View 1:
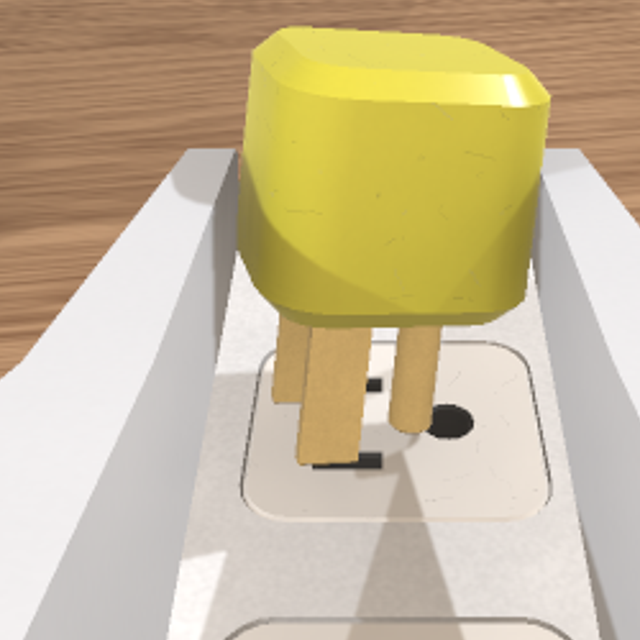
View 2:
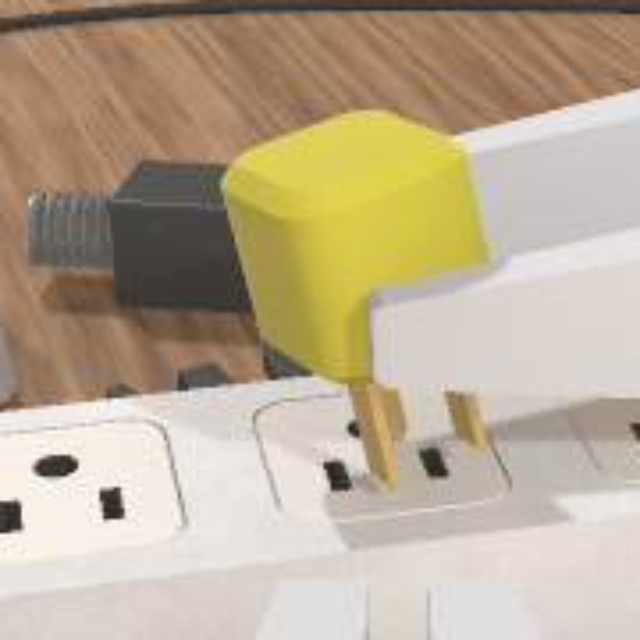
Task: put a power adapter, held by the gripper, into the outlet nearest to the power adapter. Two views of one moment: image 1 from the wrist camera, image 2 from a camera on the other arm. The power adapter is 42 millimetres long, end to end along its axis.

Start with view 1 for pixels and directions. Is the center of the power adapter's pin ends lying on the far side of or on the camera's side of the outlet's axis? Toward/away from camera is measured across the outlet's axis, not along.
camera's side

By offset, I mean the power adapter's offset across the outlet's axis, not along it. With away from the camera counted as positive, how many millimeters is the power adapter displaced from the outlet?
-3.6 mm

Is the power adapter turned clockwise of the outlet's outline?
No.

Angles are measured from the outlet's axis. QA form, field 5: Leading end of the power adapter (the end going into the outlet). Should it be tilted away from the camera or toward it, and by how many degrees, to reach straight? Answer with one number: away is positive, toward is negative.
11°

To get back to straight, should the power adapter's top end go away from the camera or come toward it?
Toward

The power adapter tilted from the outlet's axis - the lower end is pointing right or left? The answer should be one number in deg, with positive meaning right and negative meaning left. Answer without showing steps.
-6

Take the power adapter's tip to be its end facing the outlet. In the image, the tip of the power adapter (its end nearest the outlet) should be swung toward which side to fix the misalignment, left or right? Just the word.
right
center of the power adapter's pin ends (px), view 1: x=357, y=428
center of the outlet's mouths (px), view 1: x=395, y=421
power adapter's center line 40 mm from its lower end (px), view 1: x=398, y=68
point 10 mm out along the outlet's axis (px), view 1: x=395, y=344
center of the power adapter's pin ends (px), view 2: x=411, y=448
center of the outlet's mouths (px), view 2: x=377, y=449
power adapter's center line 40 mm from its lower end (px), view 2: x=340, y=164
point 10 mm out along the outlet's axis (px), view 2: x=376, y=383
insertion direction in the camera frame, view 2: [0.02, 0.91, 0.42]
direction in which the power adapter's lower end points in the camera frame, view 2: [0.22, 0.91, 0.35]
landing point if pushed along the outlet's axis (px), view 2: x=411, y=462
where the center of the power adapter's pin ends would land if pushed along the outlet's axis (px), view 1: x=357, y=443

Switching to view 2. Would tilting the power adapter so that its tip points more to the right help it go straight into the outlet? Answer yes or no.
no

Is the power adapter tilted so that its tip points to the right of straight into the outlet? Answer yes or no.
yes

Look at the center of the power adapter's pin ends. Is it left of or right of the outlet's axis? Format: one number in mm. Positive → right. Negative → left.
4.4

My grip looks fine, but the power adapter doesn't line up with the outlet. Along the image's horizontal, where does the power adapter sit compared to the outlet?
To the right of it.
